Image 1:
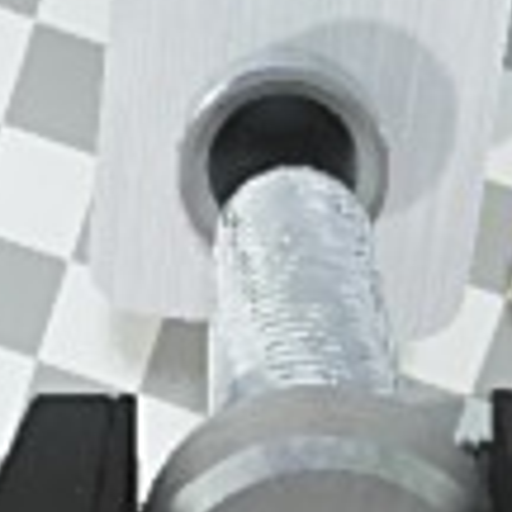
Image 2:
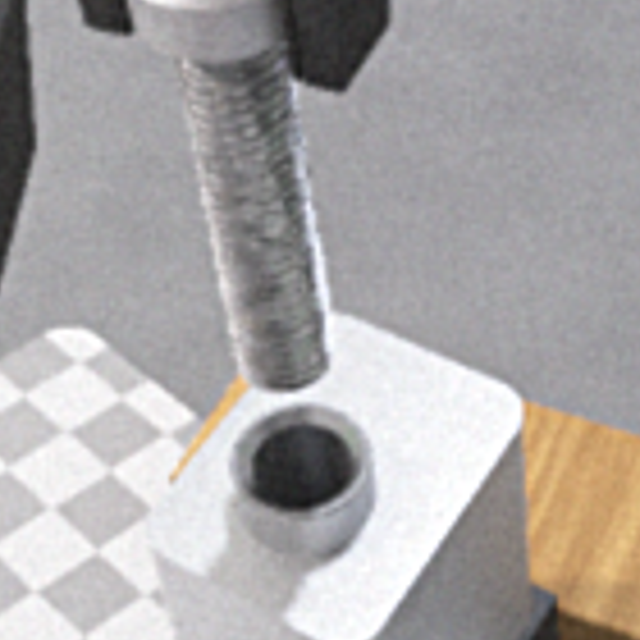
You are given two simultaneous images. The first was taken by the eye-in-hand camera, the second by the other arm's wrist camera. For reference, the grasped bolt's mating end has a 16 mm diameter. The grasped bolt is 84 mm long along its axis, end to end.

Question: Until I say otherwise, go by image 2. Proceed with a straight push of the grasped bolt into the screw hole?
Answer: Yes. It's lined up and straight, so slide it straight in.
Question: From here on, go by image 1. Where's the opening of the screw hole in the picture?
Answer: (283, 172)
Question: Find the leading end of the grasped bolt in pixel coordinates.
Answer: (293, 241)
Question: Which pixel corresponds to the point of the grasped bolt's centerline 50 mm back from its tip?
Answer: (307, 425)
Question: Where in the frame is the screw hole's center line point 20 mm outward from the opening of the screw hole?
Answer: (287, 223)
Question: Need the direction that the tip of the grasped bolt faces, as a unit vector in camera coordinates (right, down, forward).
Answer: [0.01, -0.37, 0.93]
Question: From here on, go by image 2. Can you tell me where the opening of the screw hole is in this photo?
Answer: (300, 458)
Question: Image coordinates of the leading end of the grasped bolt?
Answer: (285, 356)
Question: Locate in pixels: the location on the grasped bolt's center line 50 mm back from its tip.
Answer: (245, 127)
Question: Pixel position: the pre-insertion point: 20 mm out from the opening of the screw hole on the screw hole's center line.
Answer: (287, 382)
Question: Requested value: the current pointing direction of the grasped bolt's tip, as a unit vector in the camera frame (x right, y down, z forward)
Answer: [0.11, 0.76, 0.64]
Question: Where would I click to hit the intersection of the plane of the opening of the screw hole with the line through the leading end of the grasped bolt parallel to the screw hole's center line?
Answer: (303, 459)
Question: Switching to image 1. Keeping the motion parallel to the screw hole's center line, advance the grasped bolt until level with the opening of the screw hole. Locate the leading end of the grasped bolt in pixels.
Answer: (287, 171)
